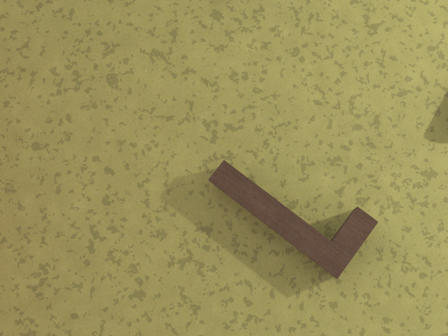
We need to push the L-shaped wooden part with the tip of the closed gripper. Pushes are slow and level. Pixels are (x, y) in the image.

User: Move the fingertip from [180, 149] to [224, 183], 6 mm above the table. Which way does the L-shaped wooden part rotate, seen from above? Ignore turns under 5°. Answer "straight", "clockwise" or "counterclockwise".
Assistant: straight
